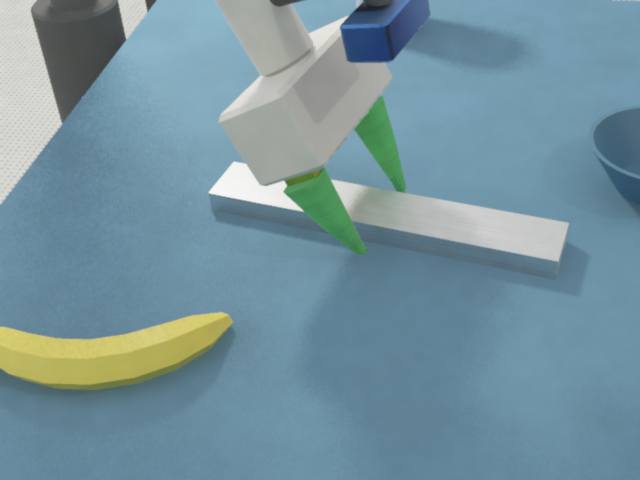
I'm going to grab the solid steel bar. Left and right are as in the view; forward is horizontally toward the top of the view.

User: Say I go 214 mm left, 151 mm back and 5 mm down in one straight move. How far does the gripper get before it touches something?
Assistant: About 13 mm
